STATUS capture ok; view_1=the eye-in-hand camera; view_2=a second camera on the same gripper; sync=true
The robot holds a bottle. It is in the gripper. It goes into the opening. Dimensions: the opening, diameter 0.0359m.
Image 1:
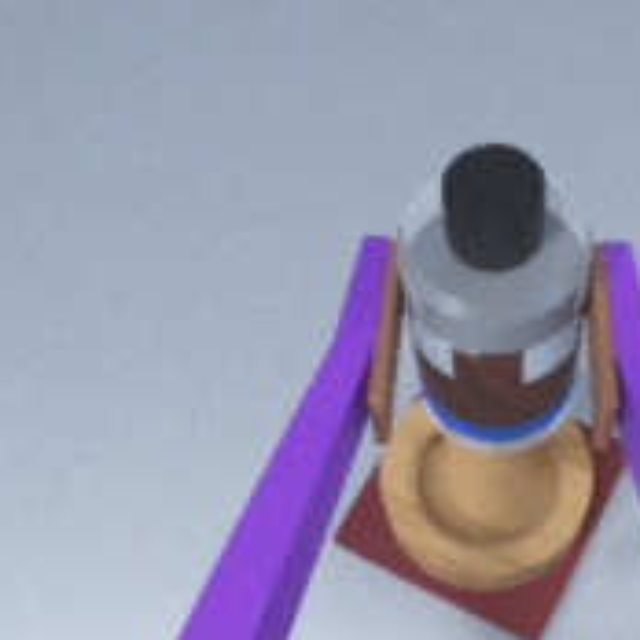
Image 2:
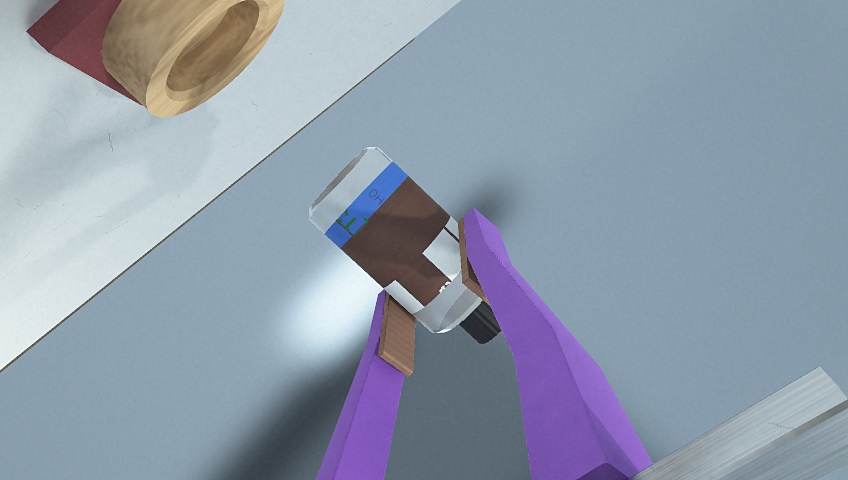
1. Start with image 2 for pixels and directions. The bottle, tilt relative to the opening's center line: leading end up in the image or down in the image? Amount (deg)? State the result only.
1.5° down
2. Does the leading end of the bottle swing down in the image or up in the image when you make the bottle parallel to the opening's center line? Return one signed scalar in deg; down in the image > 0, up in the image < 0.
-1.5
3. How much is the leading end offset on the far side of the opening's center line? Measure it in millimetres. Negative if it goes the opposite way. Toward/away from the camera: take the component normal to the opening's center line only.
0.9
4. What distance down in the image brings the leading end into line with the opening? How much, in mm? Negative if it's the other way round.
-2.0
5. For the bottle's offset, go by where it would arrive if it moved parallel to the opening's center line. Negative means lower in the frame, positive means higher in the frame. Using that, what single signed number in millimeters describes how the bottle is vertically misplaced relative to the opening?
-2.0 mm
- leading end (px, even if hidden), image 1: x=497, y=388
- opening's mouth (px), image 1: x=486, y=472
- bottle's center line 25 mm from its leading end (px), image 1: x=496, y=328
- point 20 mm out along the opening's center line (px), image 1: x=486, y=443
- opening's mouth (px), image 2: x=219, y=51
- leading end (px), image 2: x=338, y=179
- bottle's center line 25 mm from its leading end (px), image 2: x=398, y=235
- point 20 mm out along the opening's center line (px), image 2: x=269, y=101
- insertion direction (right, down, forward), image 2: [-0.71, -0.70, -0.10]
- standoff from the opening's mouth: 50.5 mm
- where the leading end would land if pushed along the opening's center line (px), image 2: x=215, y=57
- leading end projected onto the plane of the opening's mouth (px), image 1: x=494, y=473
